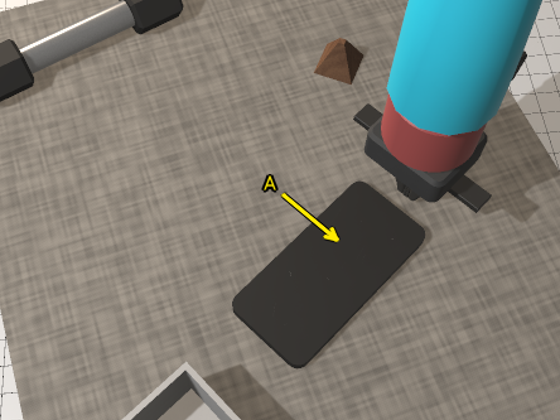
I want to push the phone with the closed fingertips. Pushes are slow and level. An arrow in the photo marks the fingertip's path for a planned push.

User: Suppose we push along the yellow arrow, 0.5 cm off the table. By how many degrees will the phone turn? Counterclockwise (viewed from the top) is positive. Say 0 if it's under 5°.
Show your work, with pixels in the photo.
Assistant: The push goes from (283, 195) to (336, 239).
In the photo, it goes mostly right.
The center of mass is at (330, 270).
The push's line passes above the center of mass.
Pushing right, above the center of mass, turns it clockwise.
Answer: -17
